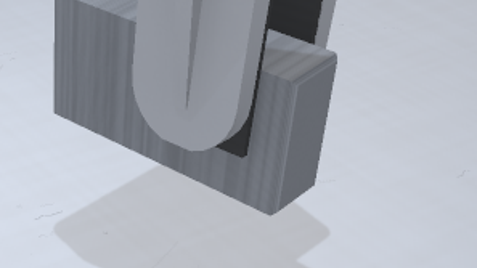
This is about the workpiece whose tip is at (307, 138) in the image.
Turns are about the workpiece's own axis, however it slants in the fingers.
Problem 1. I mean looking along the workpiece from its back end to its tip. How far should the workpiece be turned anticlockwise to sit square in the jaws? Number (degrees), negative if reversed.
+4.7

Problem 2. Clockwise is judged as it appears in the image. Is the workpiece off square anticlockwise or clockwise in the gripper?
Anticlockwise

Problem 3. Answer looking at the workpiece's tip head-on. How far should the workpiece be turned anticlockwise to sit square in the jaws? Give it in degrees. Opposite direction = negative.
-4.7
